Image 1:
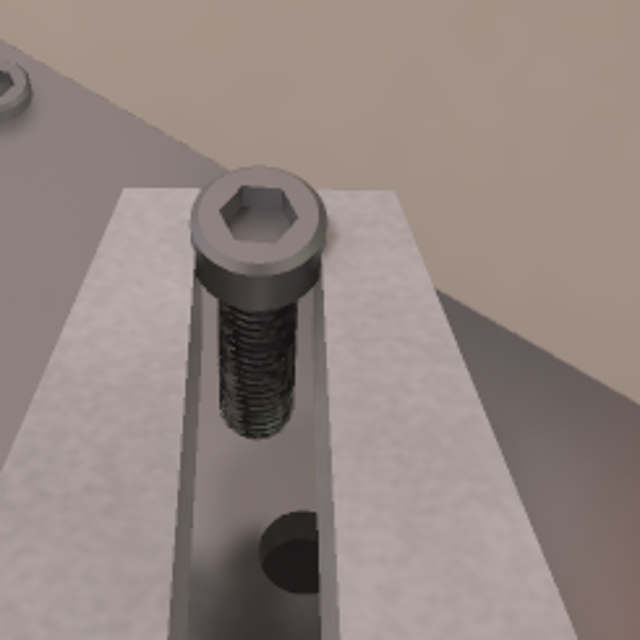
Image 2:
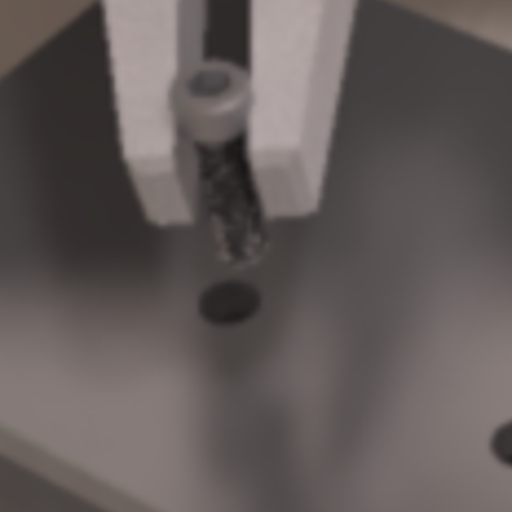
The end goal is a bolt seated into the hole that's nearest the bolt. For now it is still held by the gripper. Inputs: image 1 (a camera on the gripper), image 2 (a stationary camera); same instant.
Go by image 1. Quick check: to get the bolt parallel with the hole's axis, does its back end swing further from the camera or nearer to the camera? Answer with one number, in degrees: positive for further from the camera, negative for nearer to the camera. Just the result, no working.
-1

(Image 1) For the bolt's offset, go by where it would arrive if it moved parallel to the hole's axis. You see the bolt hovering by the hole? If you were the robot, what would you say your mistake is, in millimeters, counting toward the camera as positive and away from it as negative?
-4.9 mm

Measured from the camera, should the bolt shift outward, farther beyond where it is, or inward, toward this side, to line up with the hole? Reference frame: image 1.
Inward
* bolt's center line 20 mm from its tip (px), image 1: (258, 230)
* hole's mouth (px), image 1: (303, 552)
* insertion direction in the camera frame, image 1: [0.03, 0.58, 0.81]
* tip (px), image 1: (256, 409)
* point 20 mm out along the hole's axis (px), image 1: (308, 413)
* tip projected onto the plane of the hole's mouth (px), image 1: (257, 489)
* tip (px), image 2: (242, 250)
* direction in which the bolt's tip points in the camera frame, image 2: [0.07, 0.75, 0.66]
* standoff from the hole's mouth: 11.8 mm
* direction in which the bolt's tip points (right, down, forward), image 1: [0.01, 0.60, 0.80]
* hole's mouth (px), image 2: (229, 302)
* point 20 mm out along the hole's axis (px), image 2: (201, 155)
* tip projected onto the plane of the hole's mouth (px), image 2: (258, 335)
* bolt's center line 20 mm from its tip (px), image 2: (211, 96)

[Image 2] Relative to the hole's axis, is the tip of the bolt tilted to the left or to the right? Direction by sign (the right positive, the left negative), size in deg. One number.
1

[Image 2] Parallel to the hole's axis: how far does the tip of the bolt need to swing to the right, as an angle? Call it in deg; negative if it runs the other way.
-1

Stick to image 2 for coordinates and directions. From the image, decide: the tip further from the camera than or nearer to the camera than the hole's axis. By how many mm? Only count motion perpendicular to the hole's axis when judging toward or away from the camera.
nearer, 5.5 mm

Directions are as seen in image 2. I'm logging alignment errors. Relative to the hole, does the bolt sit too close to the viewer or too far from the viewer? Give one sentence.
It sits too close to the viewer.
